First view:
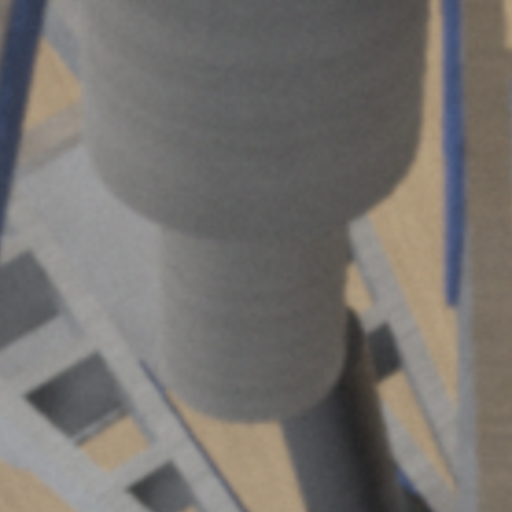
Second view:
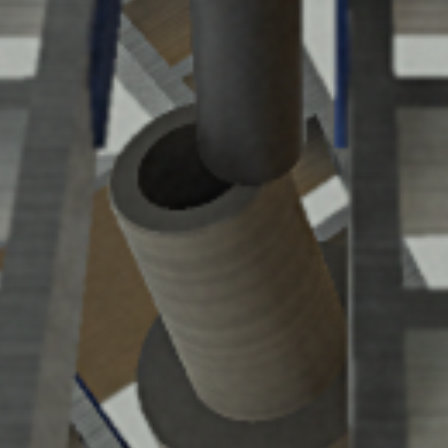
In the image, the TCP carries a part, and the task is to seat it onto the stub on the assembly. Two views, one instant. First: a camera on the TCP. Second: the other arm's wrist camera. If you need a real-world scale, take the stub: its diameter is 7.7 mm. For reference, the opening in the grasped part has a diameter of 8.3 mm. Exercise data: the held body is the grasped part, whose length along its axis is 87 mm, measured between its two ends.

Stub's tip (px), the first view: [310, 341]
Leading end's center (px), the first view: [250, 354]
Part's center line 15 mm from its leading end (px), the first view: [252, 198]
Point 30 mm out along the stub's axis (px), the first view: [243, 93]
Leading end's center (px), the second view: [192, 164]
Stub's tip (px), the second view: [250, 141]
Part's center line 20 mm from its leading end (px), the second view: [263, 335]
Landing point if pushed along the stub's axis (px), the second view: [191, 149]
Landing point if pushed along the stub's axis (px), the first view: [254, 366]
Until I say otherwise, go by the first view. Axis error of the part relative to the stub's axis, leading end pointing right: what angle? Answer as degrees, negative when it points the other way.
-12
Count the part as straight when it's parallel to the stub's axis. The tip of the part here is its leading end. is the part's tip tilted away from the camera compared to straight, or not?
no
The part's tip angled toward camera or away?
toward
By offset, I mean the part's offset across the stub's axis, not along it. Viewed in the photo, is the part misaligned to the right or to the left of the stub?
Left
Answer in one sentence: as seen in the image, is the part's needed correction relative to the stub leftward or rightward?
Its needed correction is rightward.
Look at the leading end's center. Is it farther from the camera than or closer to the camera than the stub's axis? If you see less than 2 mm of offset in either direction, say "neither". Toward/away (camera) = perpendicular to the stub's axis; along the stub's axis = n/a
neither
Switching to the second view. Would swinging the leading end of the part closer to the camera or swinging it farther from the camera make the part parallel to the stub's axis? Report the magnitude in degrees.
7 deg closer
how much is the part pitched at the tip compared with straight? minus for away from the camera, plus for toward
-7°
